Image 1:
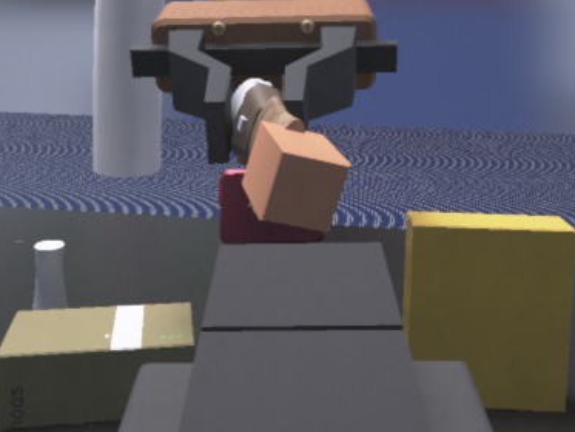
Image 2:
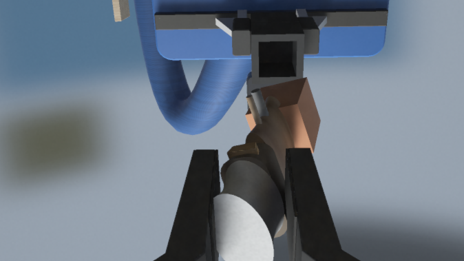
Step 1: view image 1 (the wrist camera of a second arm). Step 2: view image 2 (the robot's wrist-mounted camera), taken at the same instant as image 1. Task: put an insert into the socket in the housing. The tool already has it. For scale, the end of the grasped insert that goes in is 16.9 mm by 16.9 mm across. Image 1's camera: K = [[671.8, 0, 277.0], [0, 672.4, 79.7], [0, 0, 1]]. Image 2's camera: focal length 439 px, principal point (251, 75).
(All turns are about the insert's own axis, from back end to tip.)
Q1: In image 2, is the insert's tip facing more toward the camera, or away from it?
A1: away
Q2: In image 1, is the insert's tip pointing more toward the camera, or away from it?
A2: toward
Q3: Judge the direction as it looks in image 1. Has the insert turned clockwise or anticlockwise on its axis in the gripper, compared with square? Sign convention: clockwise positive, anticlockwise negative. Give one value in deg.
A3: +18.5
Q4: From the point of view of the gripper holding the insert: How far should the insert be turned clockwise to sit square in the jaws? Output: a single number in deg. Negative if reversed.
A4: +18.5
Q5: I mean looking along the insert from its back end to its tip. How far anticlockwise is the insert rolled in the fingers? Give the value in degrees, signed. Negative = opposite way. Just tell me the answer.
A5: +18.5
